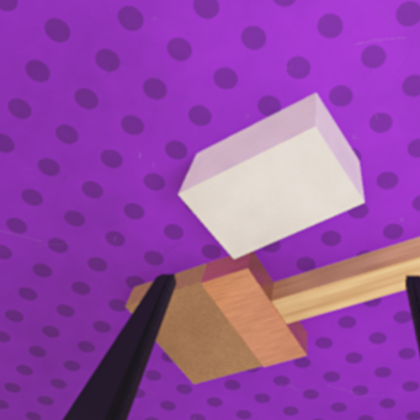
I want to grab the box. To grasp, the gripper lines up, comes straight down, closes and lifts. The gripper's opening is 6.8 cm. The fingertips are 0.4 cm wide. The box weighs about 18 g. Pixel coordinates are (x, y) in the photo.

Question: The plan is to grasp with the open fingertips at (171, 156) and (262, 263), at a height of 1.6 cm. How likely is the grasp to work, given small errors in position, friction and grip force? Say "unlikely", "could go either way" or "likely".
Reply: could go either way
